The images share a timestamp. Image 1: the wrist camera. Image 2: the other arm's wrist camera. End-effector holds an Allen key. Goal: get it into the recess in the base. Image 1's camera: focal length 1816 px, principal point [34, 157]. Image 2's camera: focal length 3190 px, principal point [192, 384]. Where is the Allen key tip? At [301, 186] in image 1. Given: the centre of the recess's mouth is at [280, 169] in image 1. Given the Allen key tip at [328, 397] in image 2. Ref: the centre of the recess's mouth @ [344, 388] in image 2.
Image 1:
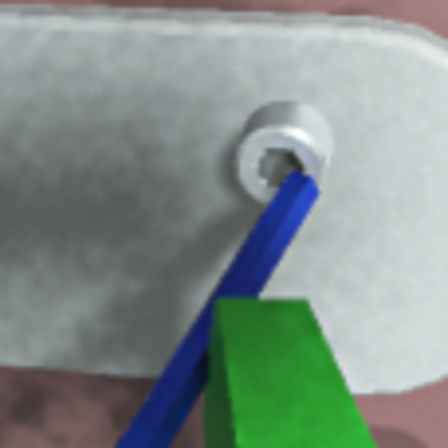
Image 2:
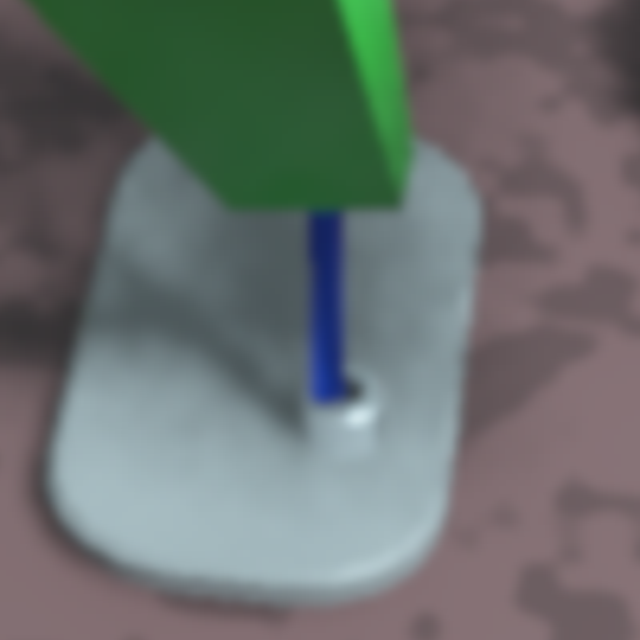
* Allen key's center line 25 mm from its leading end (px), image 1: [179, 385]
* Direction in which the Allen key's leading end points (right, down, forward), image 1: [0.42, -0.50, 0.76]
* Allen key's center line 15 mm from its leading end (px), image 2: [327, 238]
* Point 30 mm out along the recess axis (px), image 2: [361, 107]
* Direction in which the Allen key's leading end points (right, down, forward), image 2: [0.03, 0.85, 0.53]
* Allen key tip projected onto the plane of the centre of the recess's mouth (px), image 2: [328, 400]
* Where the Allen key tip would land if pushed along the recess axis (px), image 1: [301, 184]

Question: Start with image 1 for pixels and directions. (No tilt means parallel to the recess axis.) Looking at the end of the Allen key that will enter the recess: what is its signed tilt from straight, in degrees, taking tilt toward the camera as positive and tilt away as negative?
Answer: 6°

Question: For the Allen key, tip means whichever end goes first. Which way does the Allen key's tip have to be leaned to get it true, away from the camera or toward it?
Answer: Away

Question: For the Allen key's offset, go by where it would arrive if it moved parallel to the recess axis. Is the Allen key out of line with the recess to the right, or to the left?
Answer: right

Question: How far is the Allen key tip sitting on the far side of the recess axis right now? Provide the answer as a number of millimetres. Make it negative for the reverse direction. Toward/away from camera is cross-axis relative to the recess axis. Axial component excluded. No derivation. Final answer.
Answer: 1

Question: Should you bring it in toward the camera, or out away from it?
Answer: In toward the camera

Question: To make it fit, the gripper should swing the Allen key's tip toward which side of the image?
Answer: Left

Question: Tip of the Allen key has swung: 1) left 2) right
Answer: 2

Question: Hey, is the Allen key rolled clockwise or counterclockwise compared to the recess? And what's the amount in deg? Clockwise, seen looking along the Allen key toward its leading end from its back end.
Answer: Clockwise, 4°
